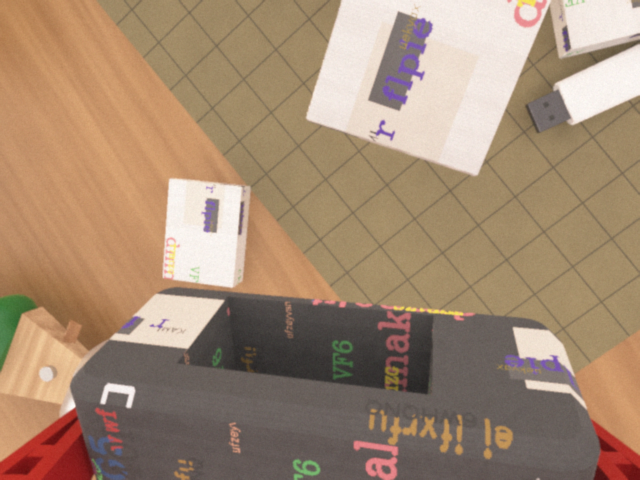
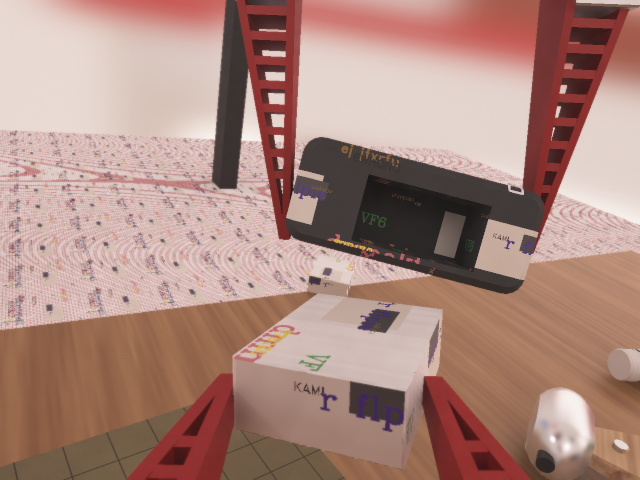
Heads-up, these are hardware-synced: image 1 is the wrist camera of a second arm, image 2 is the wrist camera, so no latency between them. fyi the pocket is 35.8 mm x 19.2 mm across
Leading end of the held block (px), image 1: (386, 144)
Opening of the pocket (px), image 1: (313, 337)
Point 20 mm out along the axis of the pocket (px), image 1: (308, 215)
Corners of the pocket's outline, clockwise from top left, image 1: (227, 296), (433, 315), (432, 395), (176, 363)
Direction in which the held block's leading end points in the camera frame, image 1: [-0.31, 0.91, 0.28]
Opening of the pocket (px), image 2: (421, 223)
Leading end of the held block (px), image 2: (376, 328)
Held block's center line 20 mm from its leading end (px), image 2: (352, 360)
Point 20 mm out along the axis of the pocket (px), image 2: (436, 227)
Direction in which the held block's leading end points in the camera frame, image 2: [0.35, -0.16, 0.92]
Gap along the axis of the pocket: 24 mm
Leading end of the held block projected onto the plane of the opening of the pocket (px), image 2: (368, 307)
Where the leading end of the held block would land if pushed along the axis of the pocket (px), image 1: (383, 264)
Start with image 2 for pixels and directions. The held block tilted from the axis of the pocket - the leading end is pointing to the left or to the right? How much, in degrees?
19.7 deg right
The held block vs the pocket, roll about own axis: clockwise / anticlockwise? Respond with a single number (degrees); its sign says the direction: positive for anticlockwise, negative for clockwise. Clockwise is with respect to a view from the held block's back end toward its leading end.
12.3
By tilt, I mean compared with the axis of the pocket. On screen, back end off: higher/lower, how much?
Lower, 5.3°
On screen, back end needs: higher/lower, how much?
Higher, 5.3°
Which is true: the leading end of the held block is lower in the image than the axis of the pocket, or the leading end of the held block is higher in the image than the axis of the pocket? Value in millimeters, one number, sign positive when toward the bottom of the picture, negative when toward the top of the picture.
24
